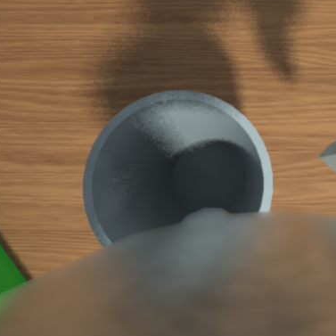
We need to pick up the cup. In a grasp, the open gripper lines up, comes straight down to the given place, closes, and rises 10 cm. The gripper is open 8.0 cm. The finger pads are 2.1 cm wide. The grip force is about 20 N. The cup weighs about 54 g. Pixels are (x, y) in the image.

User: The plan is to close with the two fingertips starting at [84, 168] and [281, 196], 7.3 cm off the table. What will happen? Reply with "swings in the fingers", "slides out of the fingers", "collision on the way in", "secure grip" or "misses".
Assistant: secure grip
